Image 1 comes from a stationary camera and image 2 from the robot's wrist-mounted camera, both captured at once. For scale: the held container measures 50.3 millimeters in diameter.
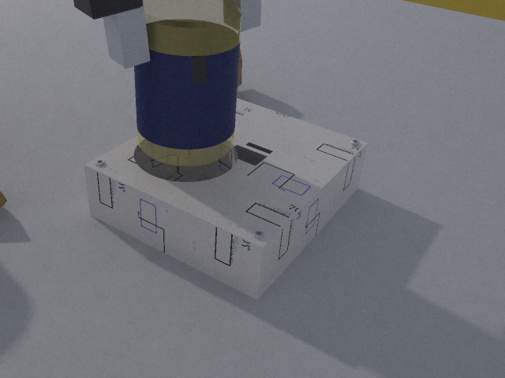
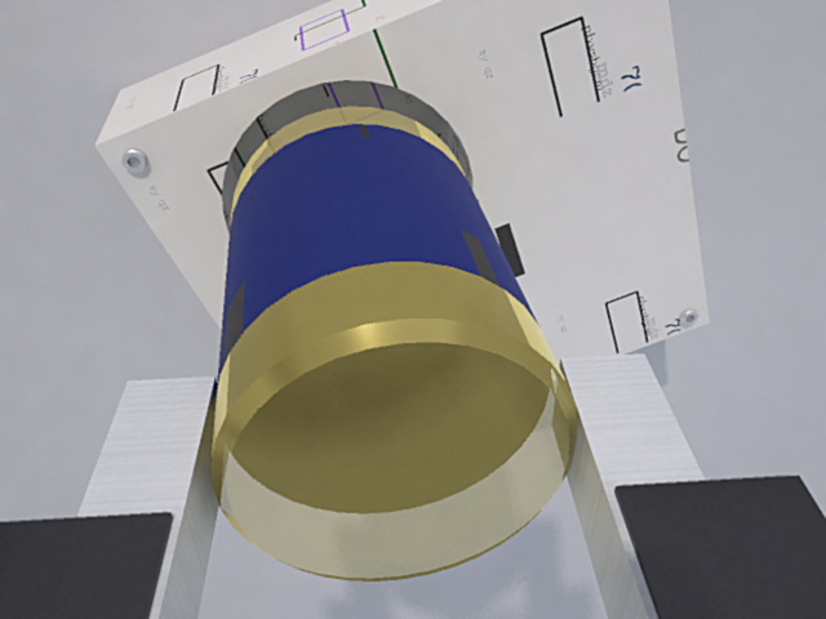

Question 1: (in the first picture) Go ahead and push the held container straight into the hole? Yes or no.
Yes. It's lined up and straight, so slide it straight in.
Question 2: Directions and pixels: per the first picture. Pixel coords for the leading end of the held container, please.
x=186, y=143
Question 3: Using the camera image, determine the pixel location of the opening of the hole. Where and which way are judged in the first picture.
x=186, y=153
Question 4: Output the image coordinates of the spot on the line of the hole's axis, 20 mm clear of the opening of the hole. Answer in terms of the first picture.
x=186, y=120
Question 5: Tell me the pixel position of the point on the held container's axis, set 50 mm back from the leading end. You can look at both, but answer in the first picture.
x=186, y=52
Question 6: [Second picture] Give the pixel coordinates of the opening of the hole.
x=350, y=204
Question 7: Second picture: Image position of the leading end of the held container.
x=353, y=217
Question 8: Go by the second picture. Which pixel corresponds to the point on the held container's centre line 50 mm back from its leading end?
x=382, y=368
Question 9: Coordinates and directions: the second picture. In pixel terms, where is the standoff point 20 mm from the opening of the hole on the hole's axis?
x=359, y=251
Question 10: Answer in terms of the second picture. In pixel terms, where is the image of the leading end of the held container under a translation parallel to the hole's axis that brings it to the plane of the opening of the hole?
x=350, y=203
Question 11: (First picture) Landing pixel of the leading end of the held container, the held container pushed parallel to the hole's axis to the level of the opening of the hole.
x=186, y=153
